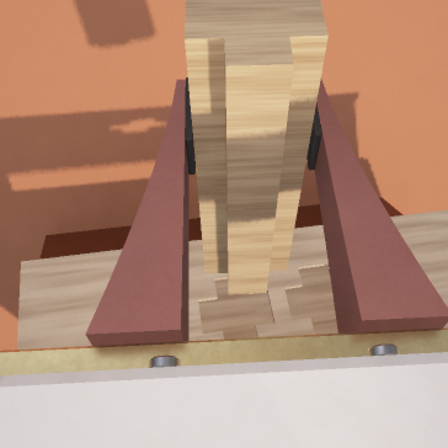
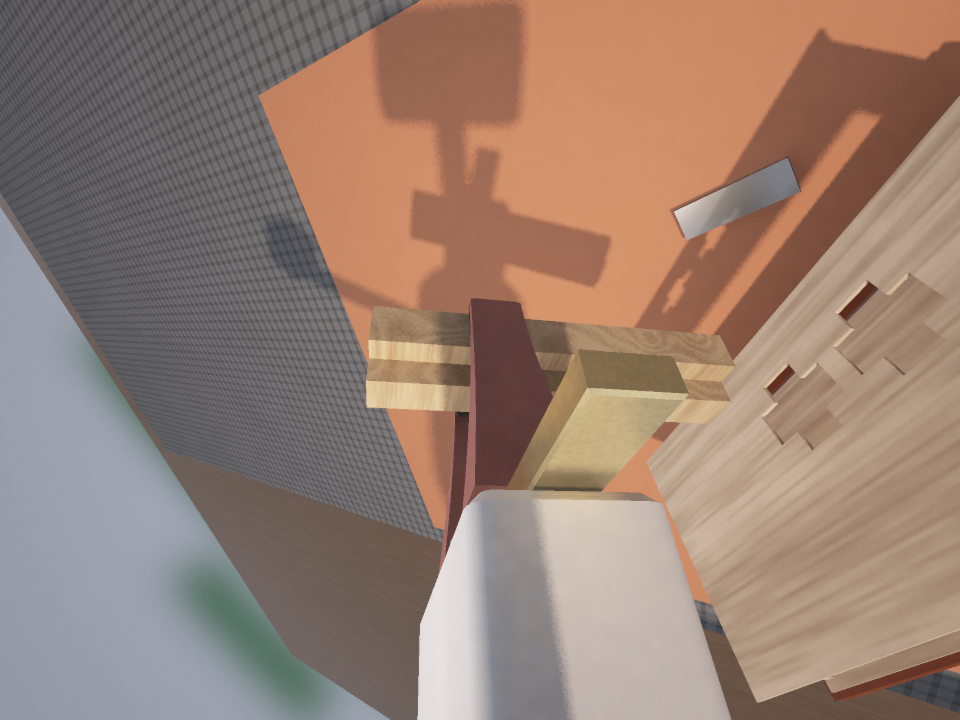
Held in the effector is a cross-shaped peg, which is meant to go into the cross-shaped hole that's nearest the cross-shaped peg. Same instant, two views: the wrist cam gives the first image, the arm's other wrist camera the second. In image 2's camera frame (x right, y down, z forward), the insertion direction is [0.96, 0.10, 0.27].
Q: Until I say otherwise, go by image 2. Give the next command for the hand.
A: Tilt the cross-shaped peg's back end 6.1 degrees nearer to the camera, pivoting on its tip. Roll it 7.6 degrees anticlockwise, as seen from its back end. Move the cross-shaped peg 5.5 mm toward the bottom of the picture and 5.2 mm nearer to the camera. Then slide it straight in.
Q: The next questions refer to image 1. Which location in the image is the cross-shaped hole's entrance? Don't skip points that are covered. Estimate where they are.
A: (236, 311)
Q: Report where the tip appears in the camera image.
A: (245, 254)
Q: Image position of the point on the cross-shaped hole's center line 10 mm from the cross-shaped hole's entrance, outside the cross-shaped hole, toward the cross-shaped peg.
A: (239, 302)
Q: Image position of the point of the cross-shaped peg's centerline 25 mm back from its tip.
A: (246, 216)
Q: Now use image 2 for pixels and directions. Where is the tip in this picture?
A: (703, 377)
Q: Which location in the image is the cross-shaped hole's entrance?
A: (798, 404)
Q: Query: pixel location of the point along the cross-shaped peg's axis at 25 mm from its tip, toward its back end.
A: (628, 372)
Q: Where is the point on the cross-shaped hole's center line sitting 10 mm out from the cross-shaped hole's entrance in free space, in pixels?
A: (774, 402)
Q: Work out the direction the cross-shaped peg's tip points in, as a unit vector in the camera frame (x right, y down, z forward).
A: [0.98, 0.07, 0.17]
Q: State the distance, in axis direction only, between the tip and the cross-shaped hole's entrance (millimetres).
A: 33.1 mm
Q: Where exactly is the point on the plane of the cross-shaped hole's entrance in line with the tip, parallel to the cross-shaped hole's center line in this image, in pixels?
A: (785, 386)
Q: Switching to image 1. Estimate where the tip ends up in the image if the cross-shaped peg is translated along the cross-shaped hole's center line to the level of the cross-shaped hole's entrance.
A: (234, 291)
